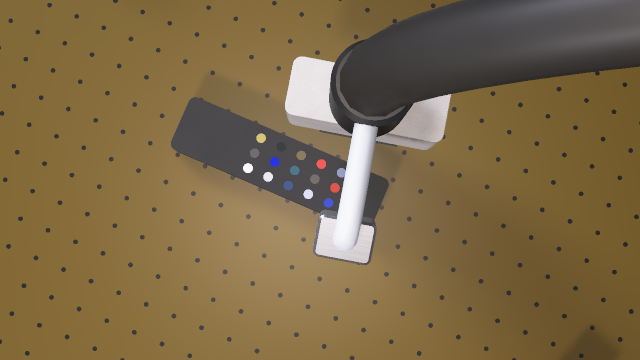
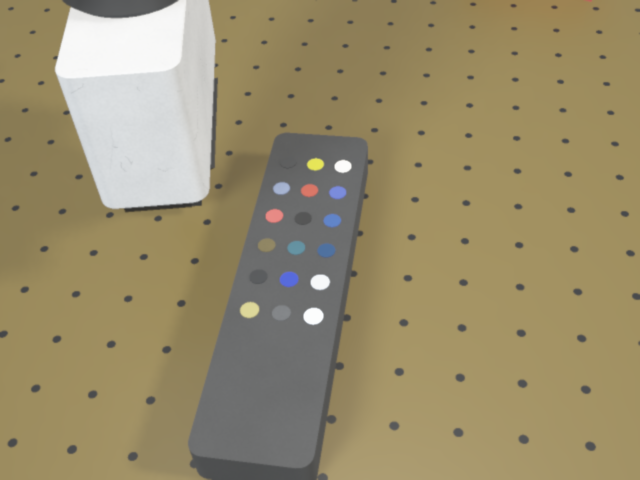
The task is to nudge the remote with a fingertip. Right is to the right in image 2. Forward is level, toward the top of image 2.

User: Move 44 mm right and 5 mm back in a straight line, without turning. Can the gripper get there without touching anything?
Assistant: No
